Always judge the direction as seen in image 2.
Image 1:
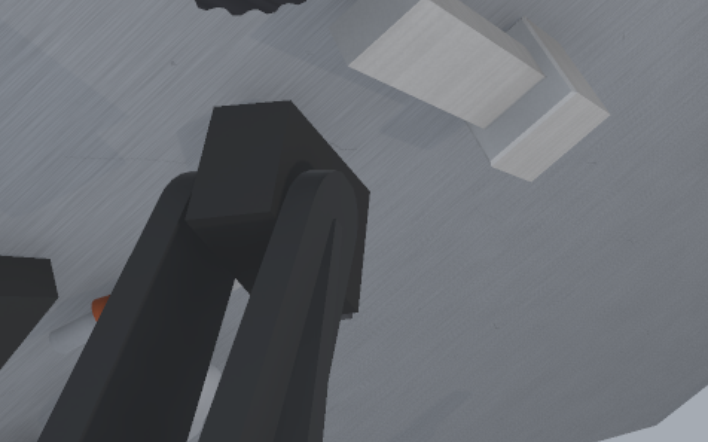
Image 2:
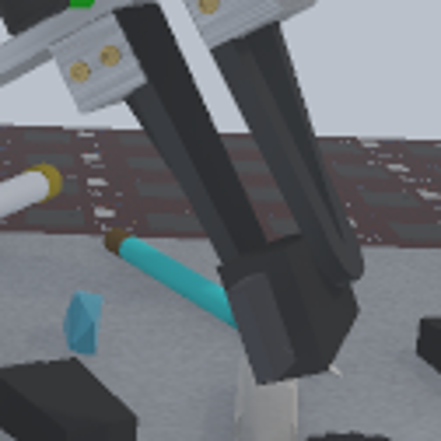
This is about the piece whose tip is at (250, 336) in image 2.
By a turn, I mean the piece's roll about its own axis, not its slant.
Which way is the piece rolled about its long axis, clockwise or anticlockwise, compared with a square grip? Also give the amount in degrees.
7° clockwise
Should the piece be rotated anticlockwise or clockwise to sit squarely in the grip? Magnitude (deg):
7° anticlockwise
